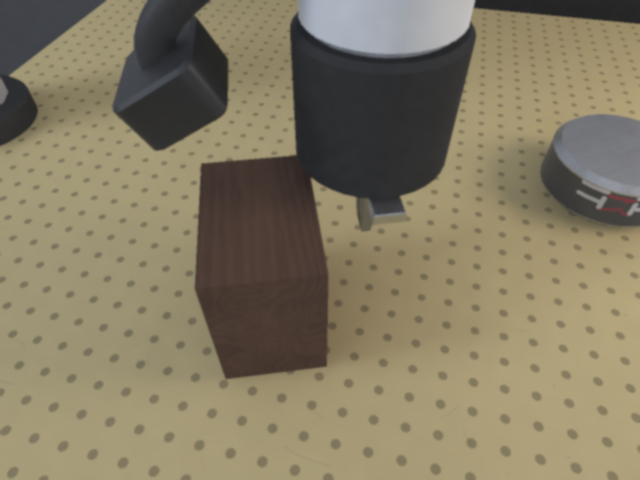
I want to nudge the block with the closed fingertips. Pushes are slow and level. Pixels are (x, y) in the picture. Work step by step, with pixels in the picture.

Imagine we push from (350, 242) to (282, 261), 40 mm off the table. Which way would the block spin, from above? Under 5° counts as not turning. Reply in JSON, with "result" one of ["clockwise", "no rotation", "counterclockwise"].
Center of mass: (265, 267)
The line of the push goes through the center of mass.
That leaves almost no lever to turn it.
Answer: {"result": "no rotation"}
